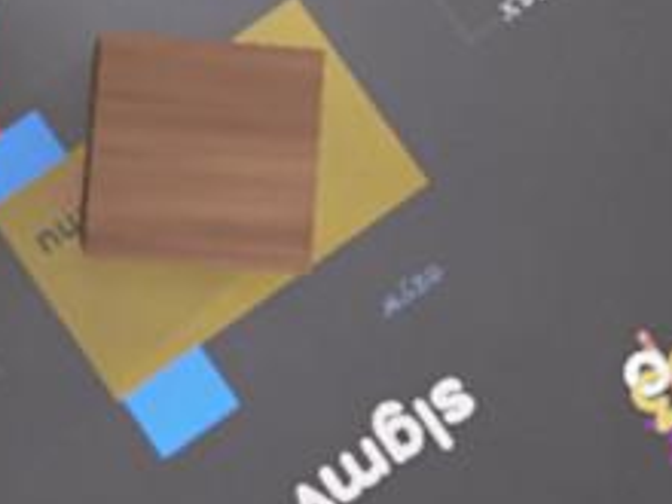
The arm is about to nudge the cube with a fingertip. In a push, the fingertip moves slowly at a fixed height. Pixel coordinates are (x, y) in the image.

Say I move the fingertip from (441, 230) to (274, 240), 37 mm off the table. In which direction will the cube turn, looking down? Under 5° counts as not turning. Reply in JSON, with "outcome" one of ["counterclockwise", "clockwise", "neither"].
{"outcome": "clockwise"}

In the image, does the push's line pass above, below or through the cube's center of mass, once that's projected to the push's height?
Below it

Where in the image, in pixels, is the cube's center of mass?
(190, 152)

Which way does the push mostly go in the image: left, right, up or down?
left
